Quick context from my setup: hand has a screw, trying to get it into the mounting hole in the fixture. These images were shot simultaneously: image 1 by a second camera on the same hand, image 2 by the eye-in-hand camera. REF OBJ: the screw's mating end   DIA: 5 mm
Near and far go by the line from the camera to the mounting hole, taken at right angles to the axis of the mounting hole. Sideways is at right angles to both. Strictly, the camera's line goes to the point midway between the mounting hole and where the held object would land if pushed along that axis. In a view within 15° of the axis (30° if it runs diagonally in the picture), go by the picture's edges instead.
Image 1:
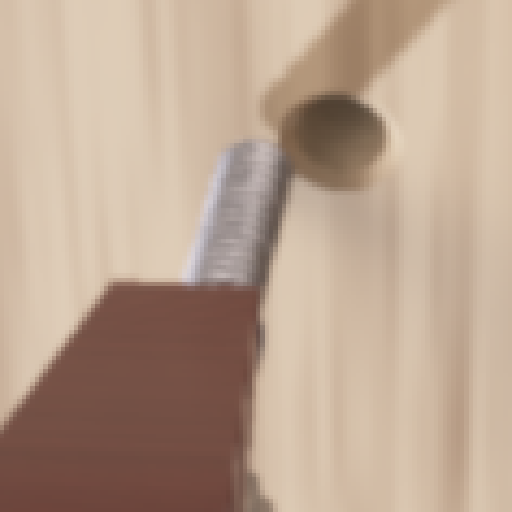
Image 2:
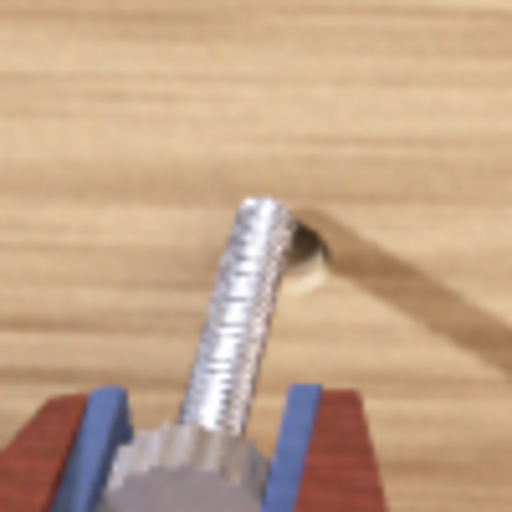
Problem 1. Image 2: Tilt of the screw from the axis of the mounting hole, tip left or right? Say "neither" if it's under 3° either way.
Left

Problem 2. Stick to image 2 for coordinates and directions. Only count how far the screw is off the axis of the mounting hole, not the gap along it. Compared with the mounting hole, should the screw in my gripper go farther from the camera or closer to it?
It should go farther from the camera.

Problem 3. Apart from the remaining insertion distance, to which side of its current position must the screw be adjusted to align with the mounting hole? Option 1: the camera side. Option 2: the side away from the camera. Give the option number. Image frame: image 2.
2
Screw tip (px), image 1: (256, 168)
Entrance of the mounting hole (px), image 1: (340, 143)
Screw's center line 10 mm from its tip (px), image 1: (231, 261)
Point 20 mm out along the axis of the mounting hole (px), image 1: (296, 353)
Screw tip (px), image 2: (265, 220)
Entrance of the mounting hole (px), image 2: (284, 257)
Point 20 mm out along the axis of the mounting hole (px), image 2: (230, 406)
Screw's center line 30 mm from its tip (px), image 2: (202, 458)
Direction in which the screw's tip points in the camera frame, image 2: [-0.03, -0.46, 0.89]
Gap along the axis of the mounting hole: 2.0 mm
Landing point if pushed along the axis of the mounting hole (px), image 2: (270, 207)
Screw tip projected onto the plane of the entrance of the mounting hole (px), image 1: (261, 148)

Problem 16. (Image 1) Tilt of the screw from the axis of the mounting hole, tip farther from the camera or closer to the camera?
Farther

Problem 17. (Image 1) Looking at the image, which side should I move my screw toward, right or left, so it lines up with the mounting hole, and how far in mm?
Right, 4.8 mm

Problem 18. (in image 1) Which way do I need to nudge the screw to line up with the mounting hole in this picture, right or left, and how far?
Right, 4.8 mm
